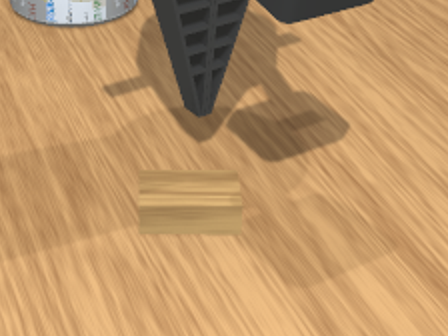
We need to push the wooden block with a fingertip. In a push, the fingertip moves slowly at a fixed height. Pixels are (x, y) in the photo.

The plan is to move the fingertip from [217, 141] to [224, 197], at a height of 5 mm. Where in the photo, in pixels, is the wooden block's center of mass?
[188, 201]

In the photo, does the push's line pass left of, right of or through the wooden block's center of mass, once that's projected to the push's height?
Right of it

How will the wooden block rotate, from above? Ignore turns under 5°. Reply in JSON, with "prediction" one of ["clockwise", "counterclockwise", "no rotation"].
{"prediction": "clockwise"}
